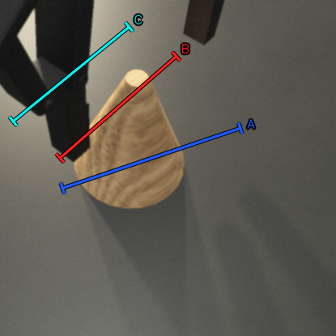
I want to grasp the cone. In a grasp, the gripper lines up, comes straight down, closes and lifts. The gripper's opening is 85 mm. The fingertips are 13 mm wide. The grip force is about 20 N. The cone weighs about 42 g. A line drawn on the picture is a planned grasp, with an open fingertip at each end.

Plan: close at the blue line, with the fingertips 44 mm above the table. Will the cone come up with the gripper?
No
